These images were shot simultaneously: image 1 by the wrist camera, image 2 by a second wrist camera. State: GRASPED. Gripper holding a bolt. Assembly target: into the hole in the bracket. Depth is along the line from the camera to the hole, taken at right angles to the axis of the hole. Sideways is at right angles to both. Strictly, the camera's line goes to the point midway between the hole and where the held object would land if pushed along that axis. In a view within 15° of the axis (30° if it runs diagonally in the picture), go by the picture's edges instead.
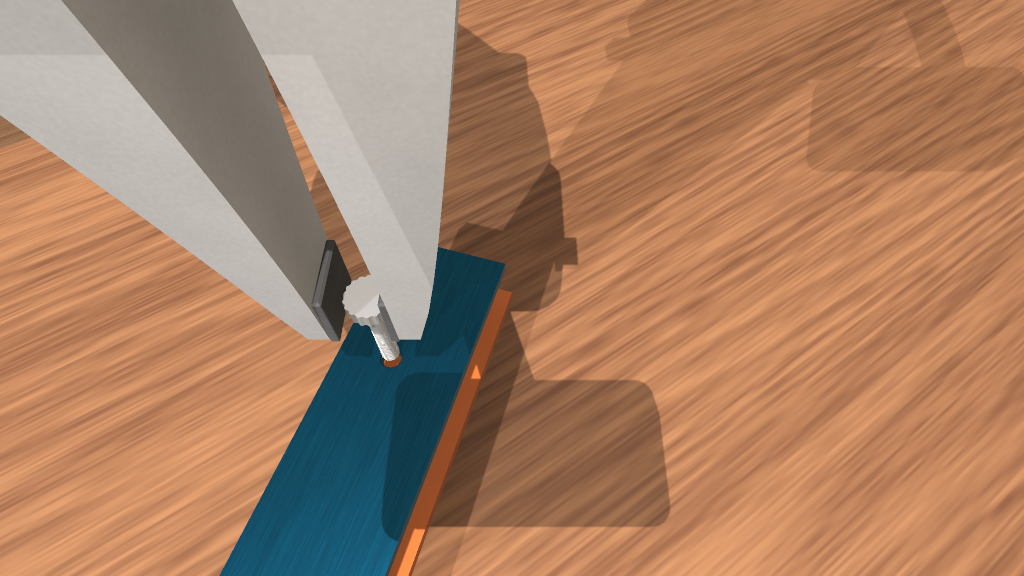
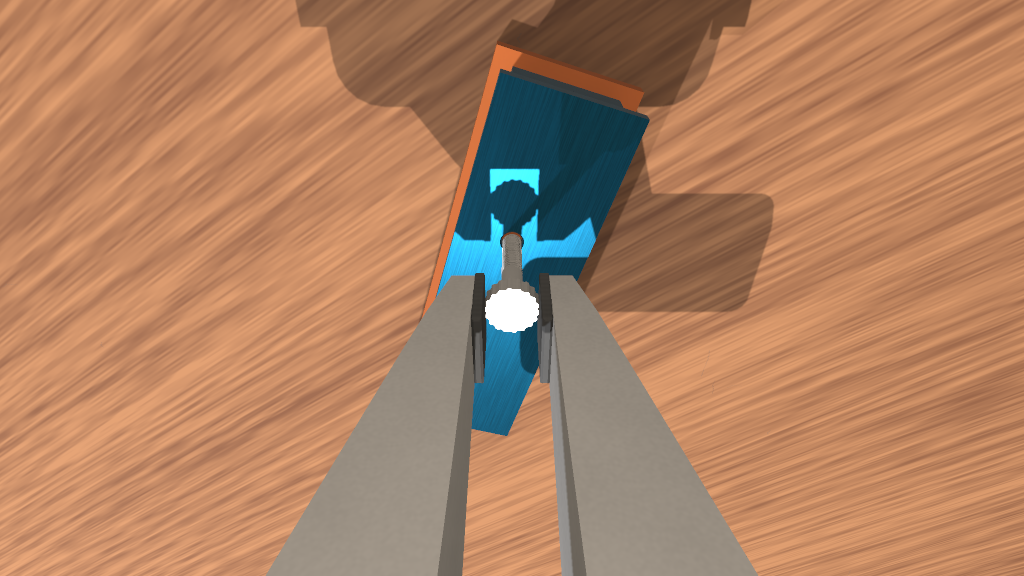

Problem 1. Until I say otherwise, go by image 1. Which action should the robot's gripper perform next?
Move the bolt 0.7 mm to the near side. Then push it straight in.
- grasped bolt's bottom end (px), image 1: (390, 353)
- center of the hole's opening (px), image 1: (391, 357)
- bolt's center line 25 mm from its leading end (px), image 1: (372, 306)
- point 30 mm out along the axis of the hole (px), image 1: (368, 300)
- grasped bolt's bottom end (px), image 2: (511, 241)
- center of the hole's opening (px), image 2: (511, 242)
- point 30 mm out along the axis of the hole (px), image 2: (511, 311)
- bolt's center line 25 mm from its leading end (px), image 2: (511, 298)
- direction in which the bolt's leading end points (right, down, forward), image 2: [0.00, -0.57, 0.82]
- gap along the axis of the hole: 1.2 mm
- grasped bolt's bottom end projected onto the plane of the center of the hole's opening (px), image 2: (511, 239)
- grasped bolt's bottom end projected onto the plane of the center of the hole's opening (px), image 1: (391, 355)
